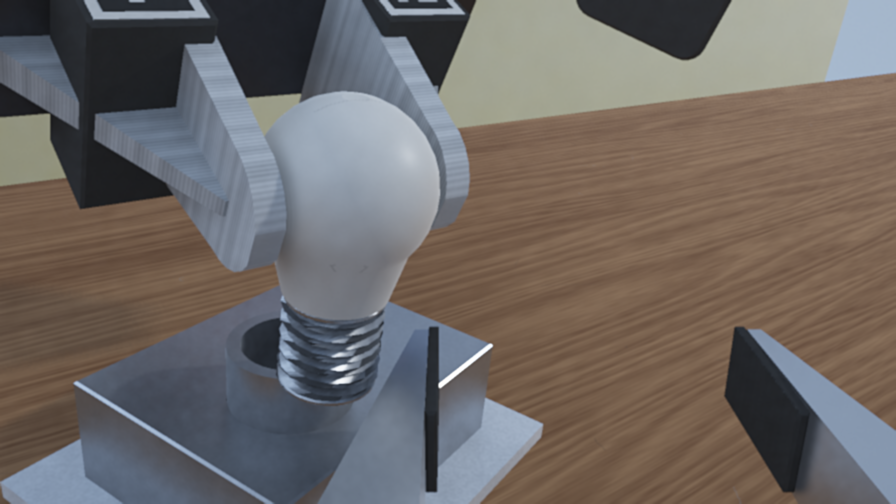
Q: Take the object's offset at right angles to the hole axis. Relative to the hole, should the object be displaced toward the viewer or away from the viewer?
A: Away from the viewer

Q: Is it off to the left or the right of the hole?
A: right

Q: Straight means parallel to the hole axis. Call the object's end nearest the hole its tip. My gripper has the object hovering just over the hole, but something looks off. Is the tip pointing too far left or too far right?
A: Too far left.

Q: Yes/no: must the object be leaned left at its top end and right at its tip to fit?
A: yes

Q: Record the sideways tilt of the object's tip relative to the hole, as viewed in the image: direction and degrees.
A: Left, 3°

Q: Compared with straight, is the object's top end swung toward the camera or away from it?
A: The top end is swung toward the camera.

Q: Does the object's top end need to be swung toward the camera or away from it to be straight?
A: The top end needs to be swung away from the camera.

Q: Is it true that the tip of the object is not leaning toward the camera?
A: Yes
